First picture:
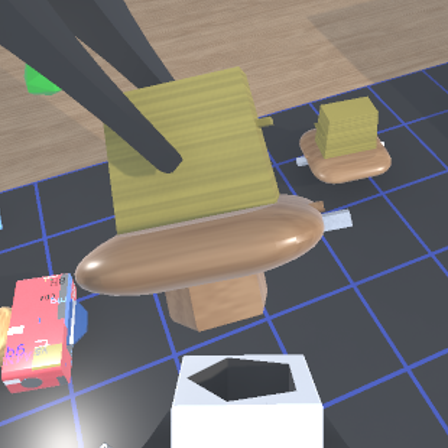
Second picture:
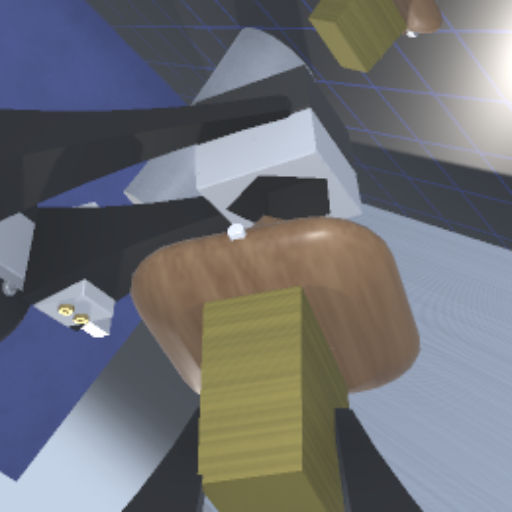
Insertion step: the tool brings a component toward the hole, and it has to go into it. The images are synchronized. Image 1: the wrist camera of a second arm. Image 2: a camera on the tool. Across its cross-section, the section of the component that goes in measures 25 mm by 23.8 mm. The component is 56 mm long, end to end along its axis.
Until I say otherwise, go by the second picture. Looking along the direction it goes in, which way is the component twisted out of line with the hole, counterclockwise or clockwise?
It's twisted 7.5° clockwise out of line.
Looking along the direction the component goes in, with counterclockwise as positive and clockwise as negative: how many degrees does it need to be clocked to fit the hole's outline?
7.5°
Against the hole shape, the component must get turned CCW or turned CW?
CCW
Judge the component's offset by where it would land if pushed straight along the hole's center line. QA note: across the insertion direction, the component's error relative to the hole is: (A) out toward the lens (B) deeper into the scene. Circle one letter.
A
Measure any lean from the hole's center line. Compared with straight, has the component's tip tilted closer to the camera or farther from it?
Farther from the camera.
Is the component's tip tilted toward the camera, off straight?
No.
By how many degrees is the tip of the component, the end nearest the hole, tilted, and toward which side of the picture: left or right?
4.4° to the right
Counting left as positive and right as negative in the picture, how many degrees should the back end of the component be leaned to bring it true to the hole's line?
-4.4°
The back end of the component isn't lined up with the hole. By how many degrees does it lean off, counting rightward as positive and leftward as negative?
-4.4°
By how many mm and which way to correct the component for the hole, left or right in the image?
1.5 mm right
